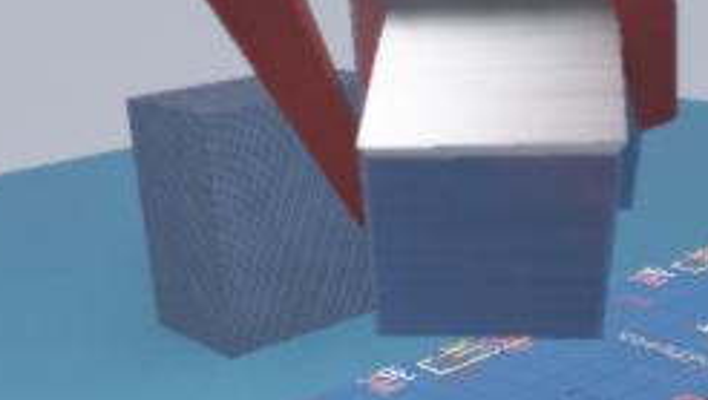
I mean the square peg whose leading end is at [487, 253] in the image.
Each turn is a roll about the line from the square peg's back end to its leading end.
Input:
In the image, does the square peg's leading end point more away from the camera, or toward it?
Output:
toward
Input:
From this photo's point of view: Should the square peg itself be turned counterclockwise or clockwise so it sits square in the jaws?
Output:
counterclockwise
